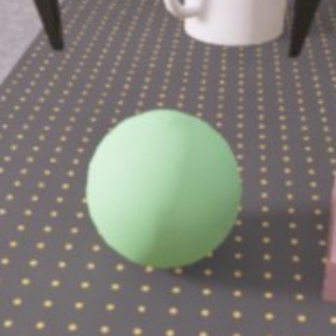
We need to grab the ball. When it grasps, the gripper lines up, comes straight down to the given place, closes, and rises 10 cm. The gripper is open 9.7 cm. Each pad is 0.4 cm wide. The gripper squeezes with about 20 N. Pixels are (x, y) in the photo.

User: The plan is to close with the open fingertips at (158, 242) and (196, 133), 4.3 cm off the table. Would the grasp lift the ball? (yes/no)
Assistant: yes
